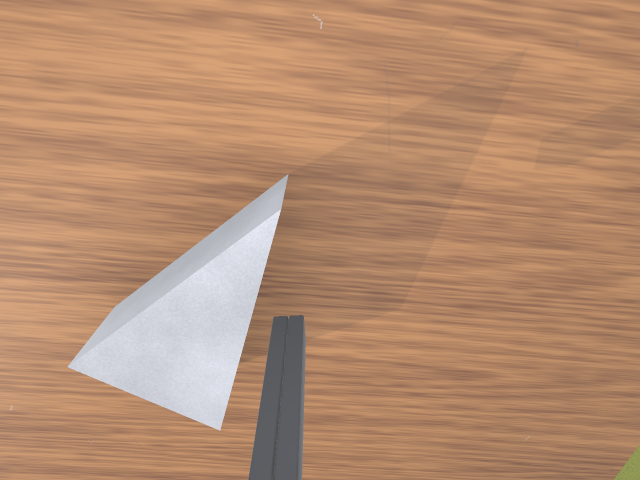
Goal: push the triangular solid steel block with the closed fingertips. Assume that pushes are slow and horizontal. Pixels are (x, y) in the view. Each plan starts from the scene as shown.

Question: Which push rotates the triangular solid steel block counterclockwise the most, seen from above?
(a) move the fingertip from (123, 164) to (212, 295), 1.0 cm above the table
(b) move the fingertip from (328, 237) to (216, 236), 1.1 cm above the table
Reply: (b)

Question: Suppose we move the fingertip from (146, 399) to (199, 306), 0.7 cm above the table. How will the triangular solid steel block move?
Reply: It slides along with almost no turn.

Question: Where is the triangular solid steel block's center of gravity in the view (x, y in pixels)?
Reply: (198, 315)

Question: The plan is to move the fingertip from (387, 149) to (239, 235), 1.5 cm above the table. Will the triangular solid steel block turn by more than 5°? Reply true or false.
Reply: true

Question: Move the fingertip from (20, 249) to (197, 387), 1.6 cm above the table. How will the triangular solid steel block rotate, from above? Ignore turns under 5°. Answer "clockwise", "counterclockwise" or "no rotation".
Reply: counterclockwise

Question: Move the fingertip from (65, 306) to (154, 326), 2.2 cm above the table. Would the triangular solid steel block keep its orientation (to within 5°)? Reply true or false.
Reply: false

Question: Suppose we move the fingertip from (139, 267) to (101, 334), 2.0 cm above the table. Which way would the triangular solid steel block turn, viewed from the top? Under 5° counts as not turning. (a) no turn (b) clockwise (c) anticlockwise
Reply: c

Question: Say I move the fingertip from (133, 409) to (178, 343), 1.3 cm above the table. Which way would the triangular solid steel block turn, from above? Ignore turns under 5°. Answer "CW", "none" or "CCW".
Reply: none

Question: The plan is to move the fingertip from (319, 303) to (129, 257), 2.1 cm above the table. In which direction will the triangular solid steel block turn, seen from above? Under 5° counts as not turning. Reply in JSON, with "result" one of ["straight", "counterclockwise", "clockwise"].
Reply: {"result": "counterclockwise"}
